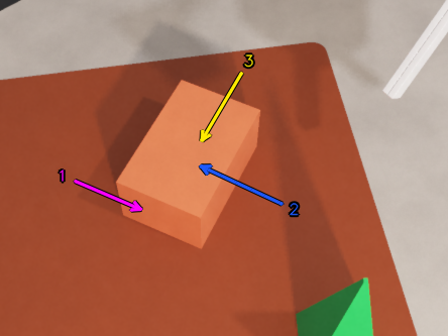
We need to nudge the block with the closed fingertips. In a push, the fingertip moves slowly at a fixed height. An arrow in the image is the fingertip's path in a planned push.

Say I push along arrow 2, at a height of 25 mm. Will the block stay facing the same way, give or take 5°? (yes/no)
yes
